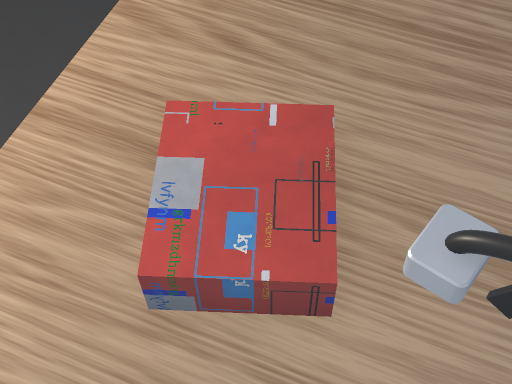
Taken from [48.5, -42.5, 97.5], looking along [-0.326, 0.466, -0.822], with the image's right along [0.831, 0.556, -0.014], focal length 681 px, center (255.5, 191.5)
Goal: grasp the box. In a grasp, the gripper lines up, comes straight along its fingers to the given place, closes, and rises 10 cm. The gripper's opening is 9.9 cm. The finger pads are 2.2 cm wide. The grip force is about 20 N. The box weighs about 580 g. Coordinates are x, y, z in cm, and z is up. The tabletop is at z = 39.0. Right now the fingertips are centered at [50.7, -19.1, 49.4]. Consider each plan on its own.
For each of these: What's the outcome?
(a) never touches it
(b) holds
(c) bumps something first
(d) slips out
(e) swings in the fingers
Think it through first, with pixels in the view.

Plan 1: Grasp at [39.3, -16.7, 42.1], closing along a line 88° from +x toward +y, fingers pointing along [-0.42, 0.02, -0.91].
Open fingertips: [309, 342] and [368, 260]
Their height above the table: 3.1 cm
Way in: clear.
The fingers overlap it by 1.2 cm from their tips.
They meet a corner or a slope.
That's too steep for friction to hold.
Answer: d

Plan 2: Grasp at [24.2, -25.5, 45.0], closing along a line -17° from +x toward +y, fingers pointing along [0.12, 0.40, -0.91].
Open fingertips: [109, 237] and [173, 316]
Their height above the table: 6.0 cm
Way in: clear.
The fingers overlap it by 0.8 cm from their tips.
They meet a corner or a slope.
That's too steep for friction to hold.
Answer: d
